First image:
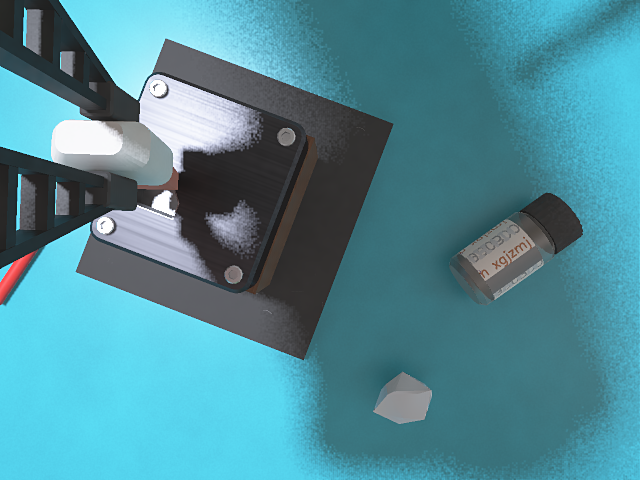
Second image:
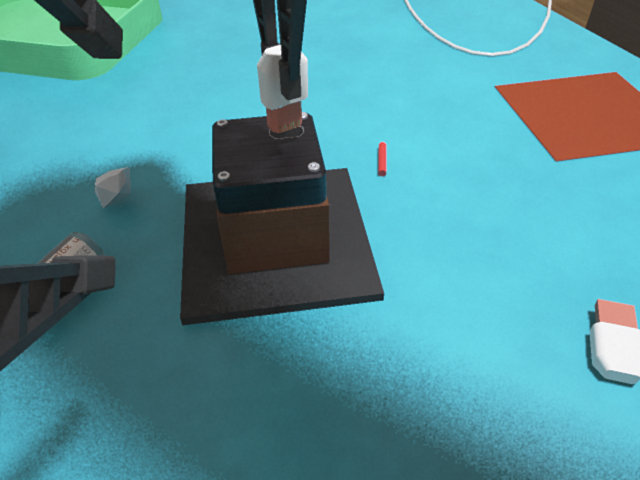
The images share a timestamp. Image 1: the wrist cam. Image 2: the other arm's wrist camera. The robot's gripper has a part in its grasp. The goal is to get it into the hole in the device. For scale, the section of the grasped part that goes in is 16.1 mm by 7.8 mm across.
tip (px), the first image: (149, 175)
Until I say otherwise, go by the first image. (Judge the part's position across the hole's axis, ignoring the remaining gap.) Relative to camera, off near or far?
Near
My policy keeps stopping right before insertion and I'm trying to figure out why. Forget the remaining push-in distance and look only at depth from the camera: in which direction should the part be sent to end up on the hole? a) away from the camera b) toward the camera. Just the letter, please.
a
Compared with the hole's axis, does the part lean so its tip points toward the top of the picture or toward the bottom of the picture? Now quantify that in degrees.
down, 5°
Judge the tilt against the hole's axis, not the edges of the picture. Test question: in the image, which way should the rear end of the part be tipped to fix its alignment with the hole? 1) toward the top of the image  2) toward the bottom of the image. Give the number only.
2
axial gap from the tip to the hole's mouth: 0.008 m
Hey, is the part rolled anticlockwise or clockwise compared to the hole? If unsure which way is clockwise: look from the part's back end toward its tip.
anticlockwise
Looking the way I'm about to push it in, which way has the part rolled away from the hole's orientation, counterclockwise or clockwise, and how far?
Counterclockwise, 19°.
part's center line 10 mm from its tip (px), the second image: (285, 108)
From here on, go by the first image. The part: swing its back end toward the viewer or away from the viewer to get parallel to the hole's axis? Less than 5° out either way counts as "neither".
neither
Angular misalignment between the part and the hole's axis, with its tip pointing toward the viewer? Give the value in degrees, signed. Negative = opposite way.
0
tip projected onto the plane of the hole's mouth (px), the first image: (159, 179)
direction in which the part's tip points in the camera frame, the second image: [0.01, 0.65, 0.76]
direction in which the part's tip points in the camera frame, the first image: [-0.01, 0.09, 1.00]
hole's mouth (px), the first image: (151, 196)
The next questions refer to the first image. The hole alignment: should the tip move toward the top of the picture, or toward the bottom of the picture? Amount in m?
down, 0.006 m
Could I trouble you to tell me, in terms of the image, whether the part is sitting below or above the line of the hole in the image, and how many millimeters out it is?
Above, 6 mm
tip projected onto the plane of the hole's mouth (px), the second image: (287, 139)
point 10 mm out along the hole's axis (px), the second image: (285, 115)
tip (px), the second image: (286, 125)
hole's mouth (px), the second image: (286, 132)
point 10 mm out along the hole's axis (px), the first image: (139, 193)
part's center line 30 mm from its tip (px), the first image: (107, 149)
